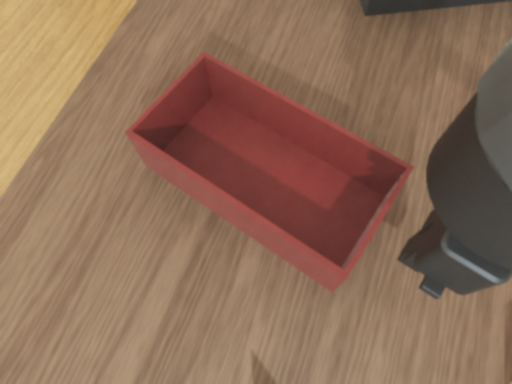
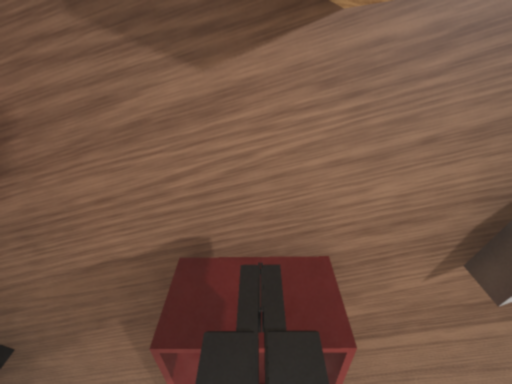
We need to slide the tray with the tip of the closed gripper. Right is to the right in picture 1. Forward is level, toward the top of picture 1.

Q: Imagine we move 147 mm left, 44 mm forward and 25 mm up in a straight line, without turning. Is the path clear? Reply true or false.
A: false
